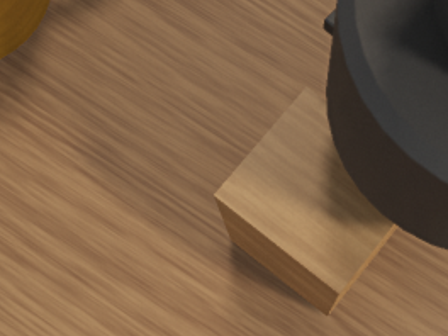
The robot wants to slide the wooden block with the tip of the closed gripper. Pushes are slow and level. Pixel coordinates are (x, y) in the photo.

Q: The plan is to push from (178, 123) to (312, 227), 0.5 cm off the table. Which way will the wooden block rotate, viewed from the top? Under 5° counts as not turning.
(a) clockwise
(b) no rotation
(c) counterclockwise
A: b
